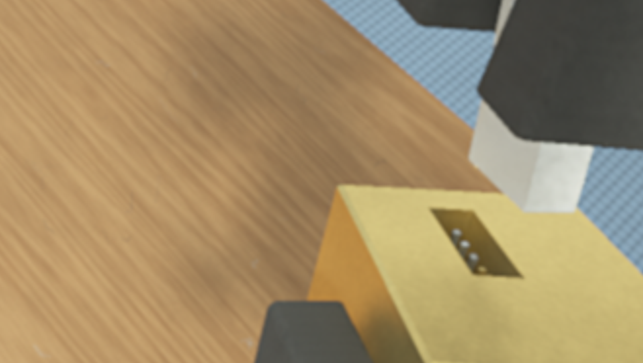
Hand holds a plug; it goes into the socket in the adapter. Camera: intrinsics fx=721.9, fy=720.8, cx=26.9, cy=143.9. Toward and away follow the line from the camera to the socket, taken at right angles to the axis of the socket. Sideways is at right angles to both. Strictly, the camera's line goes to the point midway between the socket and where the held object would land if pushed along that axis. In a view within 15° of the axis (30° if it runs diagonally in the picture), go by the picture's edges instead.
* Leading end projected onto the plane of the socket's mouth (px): x=489, y=252

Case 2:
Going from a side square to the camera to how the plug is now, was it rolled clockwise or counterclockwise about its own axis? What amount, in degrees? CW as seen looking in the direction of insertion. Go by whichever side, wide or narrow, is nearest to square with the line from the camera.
Counterclockwise, 31 degrees

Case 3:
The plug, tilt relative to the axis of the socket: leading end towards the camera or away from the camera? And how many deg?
Towards, 2 degrees

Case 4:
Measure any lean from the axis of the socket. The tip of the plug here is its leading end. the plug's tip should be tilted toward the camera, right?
no

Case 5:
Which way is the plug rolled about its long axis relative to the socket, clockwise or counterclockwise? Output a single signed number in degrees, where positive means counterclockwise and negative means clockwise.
0
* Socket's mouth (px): x=473, y=240
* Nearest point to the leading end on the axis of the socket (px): x=499, y=174

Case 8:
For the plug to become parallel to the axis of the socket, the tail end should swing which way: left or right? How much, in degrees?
Right, 6 degrees

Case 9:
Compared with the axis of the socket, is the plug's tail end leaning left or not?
Yes
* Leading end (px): x=516, y=185
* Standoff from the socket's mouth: 10 mm
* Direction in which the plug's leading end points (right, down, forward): [0.06, 0.91, 0.42]
